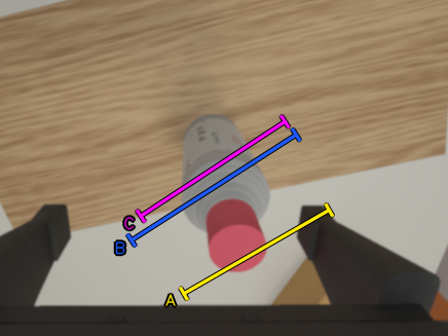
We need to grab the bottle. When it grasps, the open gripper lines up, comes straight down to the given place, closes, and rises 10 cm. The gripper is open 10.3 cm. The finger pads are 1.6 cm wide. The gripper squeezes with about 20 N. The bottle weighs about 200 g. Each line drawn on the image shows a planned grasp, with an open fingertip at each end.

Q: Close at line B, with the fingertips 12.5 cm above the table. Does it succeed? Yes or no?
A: No
